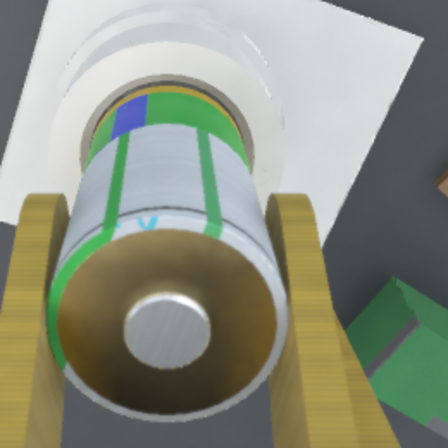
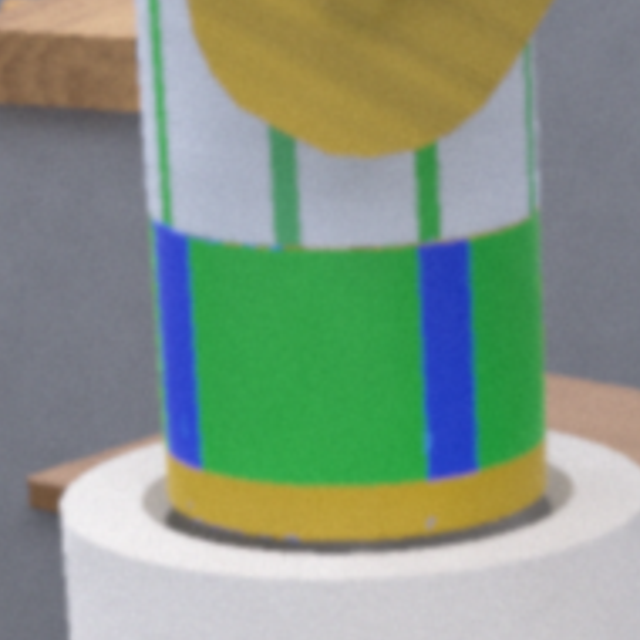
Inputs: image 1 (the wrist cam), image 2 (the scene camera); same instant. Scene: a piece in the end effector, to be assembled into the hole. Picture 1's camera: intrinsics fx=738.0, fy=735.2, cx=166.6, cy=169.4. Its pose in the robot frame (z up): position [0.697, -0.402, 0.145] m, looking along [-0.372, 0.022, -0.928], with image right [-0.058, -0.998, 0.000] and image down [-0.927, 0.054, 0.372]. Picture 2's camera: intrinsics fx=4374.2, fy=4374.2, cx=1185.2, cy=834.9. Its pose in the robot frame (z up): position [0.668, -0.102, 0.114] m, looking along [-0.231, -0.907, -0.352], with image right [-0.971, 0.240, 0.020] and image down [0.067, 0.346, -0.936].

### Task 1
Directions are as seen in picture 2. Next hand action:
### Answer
It's lined up and straight, so guide it straight in.
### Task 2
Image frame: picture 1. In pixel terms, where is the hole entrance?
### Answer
(167, 158)
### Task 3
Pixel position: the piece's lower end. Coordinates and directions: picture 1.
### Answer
(167, 159)
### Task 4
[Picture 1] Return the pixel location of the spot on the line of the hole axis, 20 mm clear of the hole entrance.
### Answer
(167, 208)
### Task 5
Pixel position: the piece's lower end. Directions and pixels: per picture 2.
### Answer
(359, 490)
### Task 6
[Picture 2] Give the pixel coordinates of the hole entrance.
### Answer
(359, 492)
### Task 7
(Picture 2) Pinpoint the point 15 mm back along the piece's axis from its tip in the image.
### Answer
(349, 278)
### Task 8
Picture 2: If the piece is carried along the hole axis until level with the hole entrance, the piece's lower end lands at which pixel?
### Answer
(359, 492)
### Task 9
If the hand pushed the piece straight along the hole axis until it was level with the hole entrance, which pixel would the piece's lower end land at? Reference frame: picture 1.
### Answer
(167, 158)
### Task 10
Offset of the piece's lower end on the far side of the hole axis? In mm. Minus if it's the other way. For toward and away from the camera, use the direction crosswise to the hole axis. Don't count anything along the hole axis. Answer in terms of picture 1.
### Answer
0.0
